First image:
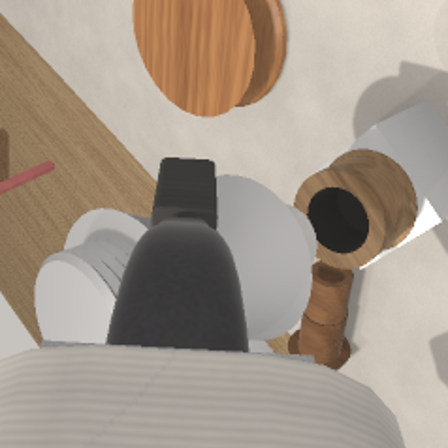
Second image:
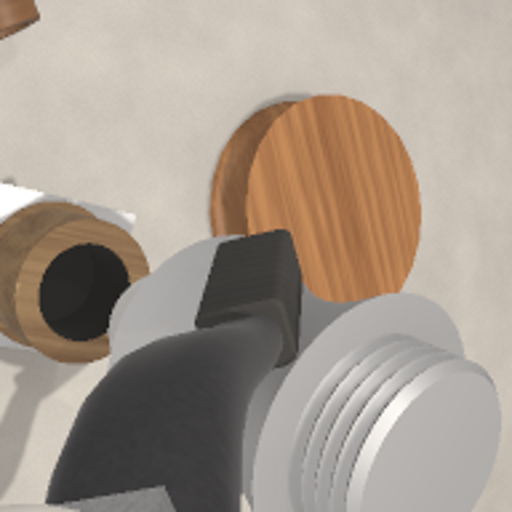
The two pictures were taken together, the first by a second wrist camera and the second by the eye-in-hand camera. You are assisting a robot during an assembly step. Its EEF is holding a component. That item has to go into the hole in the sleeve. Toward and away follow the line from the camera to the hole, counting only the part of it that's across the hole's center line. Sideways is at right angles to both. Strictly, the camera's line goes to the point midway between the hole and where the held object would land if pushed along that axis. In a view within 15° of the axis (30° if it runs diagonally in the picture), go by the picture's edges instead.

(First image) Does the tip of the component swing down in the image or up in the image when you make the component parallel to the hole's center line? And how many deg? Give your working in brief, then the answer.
Tip at [285, 239]
50 mm back along its center line: [161, 293]
If it were straight, that would be at [167, 312]
The difference has a component of 19.2 px up in the image
At about 4.33 px/mm, that's 19.2 / 4.33 = 4.4 mm
Its tail end leans asin(4.4 / 50) = 5° that way, so its tip points down in the image
Final answer: Up, 5°
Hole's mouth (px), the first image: [337, 220]
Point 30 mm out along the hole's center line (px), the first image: [288, 252]
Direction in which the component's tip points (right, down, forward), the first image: [0.68, -0.34, 0.65]
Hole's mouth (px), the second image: [85, 292]
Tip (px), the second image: [153, 324]
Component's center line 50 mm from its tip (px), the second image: [319, 411]
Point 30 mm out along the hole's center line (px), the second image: [142, 321]
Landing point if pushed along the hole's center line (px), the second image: [98, 297]
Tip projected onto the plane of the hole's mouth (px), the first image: [332, 211]
